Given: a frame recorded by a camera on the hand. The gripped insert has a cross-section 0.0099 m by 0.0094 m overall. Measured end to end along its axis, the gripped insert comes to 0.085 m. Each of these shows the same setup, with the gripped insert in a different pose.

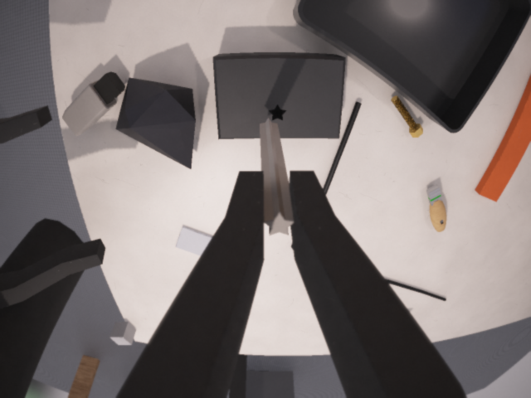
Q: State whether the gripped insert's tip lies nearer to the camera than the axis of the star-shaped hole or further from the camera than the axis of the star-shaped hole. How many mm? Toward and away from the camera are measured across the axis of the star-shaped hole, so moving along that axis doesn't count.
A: Further, 4 mm

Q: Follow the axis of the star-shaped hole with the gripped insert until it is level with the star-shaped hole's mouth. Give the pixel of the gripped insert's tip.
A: [268, 120]

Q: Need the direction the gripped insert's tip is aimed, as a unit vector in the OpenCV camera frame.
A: [-0.02, -0.55, 0.83]

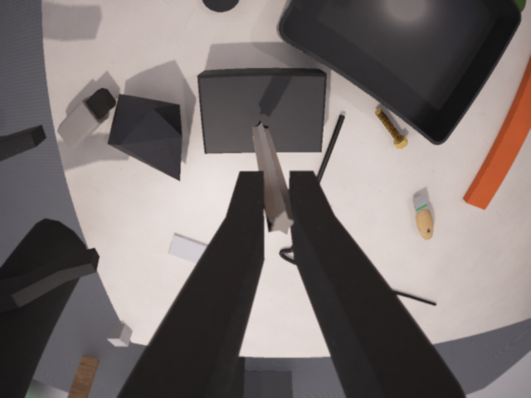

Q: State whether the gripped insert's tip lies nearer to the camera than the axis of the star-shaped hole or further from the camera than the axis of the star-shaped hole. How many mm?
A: Nearer, 3 mm

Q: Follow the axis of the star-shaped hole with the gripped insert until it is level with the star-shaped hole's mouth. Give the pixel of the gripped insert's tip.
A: [259, 124]

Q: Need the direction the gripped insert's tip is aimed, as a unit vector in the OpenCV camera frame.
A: [-0.08, -0.52, 0.85]

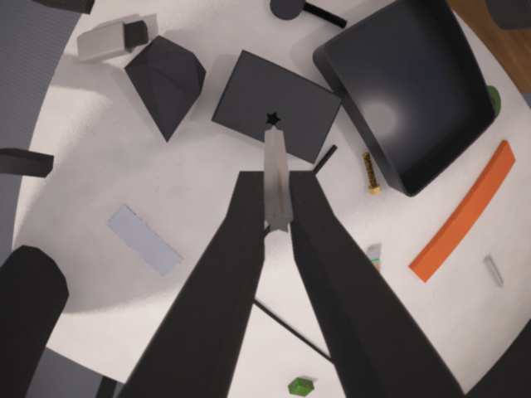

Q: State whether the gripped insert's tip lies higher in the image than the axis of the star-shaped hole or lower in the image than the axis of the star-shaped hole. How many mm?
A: Lower, 7 mm

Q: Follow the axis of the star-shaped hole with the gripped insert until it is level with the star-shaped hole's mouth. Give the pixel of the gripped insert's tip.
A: [267, 130]

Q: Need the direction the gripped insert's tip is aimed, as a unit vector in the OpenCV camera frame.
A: [0.02, -0.50, 0.87]

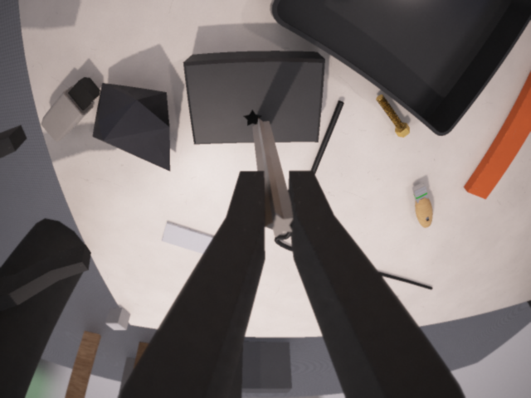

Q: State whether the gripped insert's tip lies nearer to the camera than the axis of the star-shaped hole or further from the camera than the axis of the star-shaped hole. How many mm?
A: Further, 3 mm

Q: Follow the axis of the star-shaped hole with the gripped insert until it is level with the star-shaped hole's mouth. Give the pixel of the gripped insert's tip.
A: [261, 123]

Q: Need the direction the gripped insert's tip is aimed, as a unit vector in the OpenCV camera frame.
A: [-0.06, -0.55, 0.83]

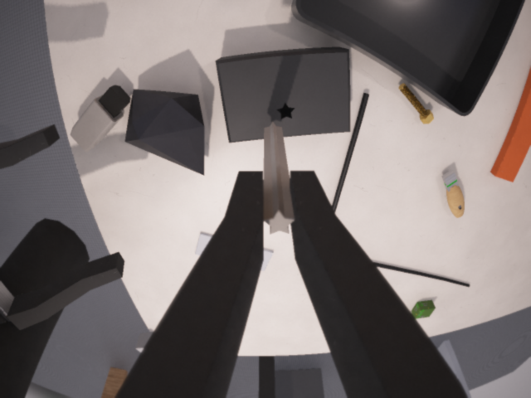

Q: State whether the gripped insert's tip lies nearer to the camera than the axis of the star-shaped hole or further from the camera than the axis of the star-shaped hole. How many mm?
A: Further, 7 mm

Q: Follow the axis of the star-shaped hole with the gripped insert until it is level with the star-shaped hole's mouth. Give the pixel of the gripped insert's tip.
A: [272, 125]

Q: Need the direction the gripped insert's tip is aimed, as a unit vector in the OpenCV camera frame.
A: [0.02, -0.52, 0.85]

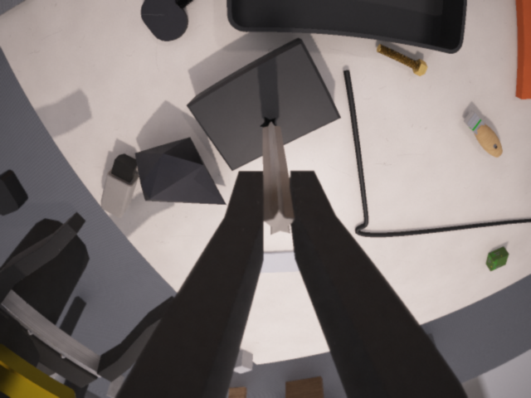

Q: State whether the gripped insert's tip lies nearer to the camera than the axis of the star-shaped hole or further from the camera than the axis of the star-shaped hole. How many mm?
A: Further, 1 mm

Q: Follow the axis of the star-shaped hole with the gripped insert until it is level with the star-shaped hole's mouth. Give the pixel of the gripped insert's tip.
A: [271, 126]

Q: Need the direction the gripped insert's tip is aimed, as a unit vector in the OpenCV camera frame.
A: [0.00, -0.52, 0.85]
